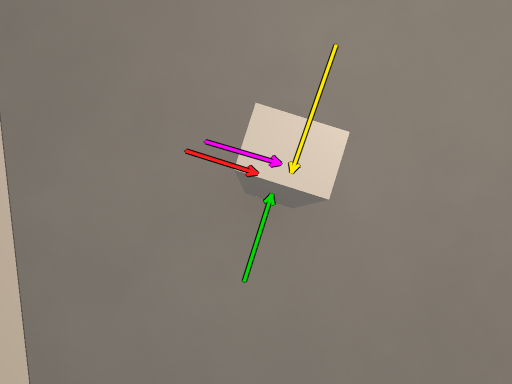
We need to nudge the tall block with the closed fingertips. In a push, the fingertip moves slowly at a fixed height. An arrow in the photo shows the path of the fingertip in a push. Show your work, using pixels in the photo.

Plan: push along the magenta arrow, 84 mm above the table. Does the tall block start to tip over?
Center of mass: (280, 172)
Path: (206, 141) to (279, 163)
The push is 84 mm up, and the edge of the base is 15 mm past the center of mass.
Tipping takes table friction over about 0.2, and most tables have more.
Answer: Yes
